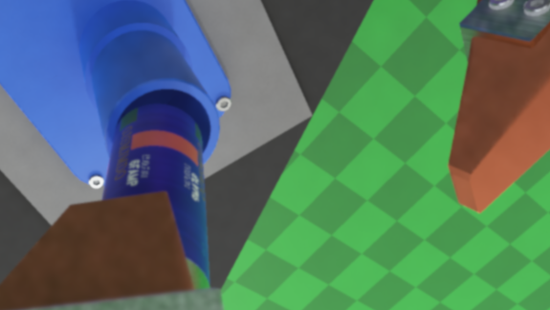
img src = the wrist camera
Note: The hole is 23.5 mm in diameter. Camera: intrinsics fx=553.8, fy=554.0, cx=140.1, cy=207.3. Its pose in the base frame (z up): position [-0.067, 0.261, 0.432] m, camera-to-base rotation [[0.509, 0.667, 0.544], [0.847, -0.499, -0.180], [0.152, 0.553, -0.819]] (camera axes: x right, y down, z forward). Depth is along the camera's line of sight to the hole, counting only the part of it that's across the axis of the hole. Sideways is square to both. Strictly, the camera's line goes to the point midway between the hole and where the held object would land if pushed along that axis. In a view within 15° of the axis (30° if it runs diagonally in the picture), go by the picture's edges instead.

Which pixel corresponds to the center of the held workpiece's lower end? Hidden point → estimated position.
(157, 142)
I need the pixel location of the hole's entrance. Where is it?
(163, 135)
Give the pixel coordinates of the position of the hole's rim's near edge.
(146, 93)
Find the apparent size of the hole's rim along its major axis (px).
98
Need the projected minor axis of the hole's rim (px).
86
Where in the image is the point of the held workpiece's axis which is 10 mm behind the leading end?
(156, 166)
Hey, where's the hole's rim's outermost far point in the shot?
(178, 173)
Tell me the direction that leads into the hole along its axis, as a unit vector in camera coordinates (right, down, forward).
[-0.15, -0.55, 0.82]
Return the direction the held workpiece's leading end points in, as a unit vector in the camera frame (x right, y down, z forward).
[0.06, -0.62, 0.78]
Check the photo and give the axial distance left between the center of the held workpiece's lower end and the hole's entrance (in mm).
2.2
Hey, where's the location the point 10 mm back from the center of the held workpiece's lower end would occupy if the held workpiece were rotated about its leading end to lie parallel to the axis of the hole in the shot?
(165, 163)
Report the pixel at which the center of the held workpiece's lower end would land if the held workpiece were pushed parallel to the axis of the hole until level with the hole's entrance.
(155, 138)
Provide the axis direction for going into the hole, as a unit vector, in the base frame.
[0.00, 0.00, -1.00]
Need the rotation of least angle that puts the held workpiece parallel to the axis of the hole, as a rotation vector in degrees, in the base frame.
[-13, 2, 0]
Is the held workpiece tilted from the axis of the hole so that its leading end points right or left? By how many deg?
13 deg right
